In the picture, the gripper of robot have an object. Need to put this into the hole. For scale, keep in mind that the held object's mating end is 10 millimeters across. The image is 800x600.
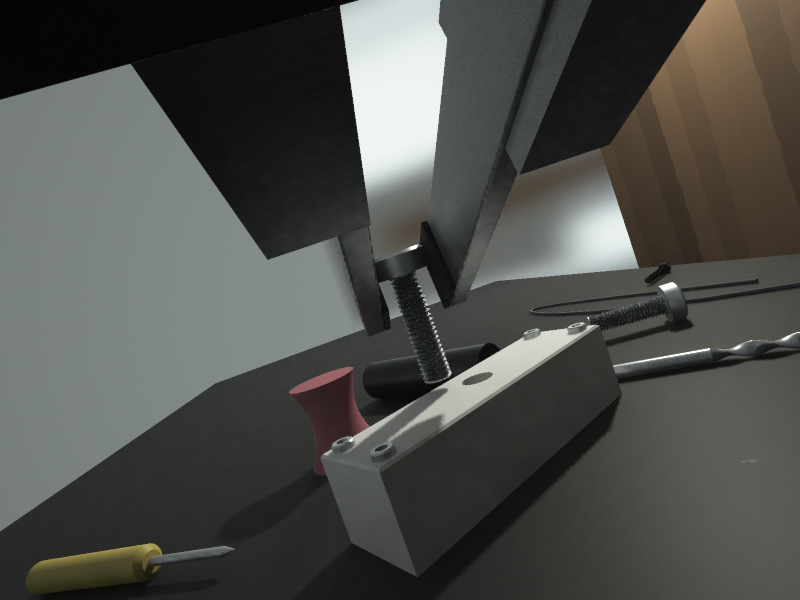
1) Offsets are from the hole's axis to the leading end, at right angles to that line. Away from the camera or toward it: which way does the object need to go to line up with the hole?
toward
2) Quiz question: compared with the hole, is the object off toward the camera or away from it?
Away from it
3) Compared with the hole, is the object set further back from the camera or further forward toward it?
Further back
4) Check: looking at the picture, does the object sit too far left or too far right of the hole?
Too far left
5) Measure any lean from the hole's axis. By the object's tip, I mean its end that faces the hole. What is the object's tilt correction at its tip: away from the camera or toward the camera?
The tip needs 3° toward the camera.
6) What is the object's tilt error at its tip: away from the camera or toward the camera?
The tip is off by 3° away from the camera.
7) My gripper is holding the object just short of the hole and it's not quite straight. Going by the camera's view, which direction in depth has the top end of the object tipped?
Toward the camera
